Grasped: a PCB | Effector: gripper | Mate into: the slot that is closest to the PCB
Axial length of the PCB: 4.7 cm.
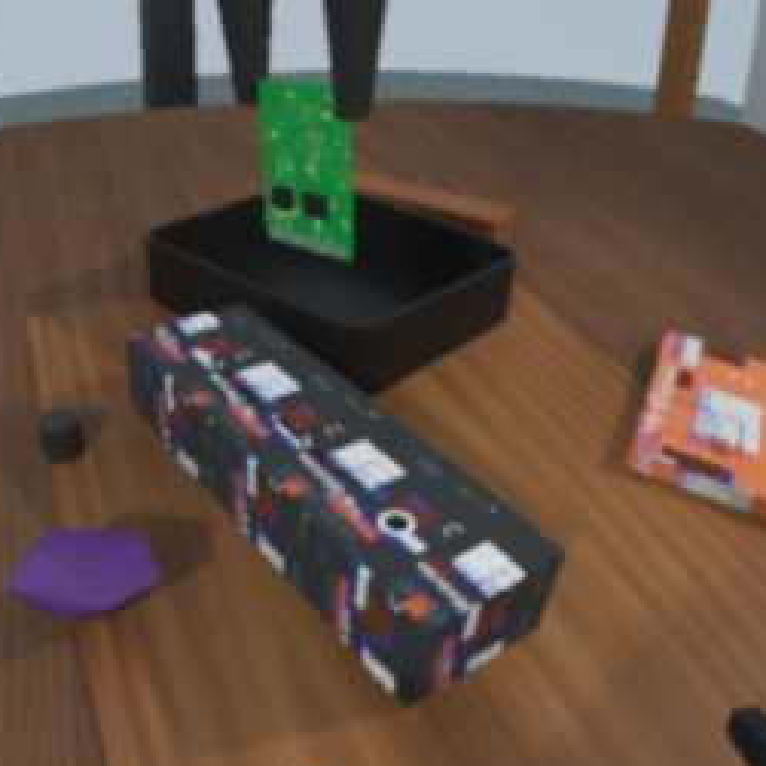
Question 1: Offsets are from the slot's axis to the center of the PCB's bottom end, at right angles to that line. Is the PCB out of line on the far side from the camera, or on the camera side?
On the far side from the camera, 3.6 mm.

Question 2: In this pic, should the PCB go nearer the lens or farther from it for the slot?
Nearer

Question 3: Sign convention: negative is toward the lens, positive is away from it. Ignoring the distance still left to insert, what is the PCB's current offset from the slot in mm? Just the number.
3.6

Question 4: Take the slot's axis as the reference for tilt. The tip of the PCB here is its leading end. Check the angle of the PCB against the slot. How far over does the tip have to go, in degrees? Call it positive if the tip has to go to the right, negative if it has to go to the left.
-4°

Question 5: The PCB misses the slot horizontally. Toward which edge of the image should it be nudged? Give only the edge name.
right

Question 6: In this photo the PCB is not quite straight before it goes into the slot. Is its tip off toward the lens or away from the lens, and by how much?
Toward the lens, 5°

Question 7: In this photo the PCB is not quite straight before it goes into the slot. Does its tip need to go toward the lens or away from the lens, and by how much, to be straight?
Away from the lens, 5°
